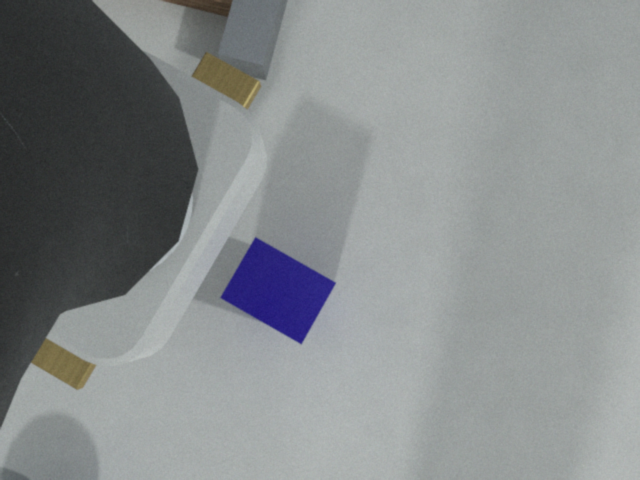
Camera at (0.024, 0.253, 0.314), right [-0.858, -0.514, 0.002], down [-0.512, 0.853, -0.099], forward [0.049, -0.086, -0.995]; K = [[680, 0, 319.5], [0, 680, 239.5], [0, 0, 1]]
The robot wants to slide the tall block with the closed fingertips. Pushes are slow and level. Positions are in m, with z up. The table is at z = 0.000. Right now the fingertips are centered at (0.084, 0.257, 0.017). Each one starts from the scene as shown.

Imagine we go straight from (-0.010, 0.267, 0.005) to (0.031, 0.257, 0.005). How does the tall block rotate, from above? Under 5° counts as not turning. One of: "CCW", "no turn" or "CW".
no turn

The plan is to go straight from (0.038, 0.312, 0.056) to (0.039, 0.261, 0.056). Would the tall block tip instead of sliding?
Yes
